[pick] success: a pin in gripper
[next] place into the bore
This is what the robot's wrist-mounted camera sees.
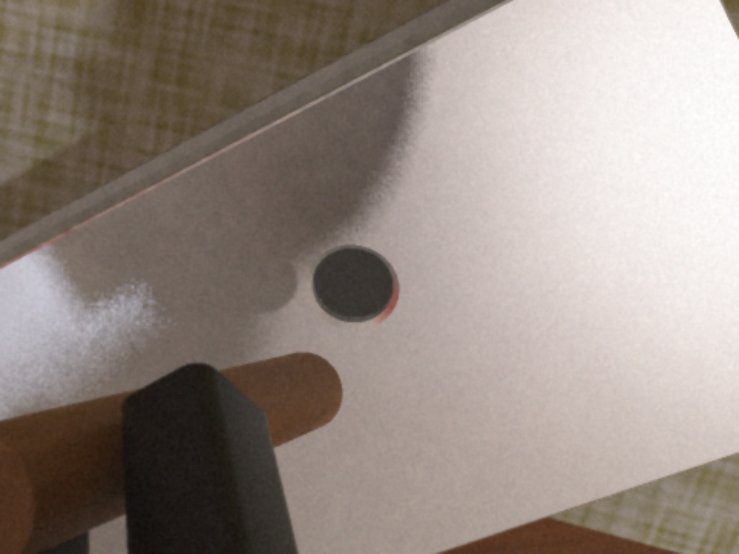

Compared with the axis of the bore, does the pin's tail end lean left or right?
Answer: left
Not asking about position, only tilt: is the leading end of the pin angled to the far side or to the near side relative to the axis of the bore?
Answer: far side
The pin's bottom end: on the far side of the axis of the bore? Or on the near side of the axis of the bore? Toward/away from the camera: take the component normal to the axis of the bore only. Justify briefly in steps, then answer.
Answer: Leading end at x=304, y=390, bore at x=352, y=288
Gap along the axis ≈ 22.5 mm
Pushed straight in, it lands at x=321, y=319
Its miss has a component of 37.5 px to the far side
Scale that way ≈ 6.43 px/mm
Offset = 37.5 / 6.43 = 5.8 mm
=> far side
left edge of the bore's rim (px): x=312, y=279
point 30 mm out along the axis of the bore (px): x=333, y=383
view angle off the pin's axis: 19°
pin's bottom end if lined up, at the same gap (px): x=338, y=356
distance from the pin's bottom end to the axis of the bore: 6.6 mm
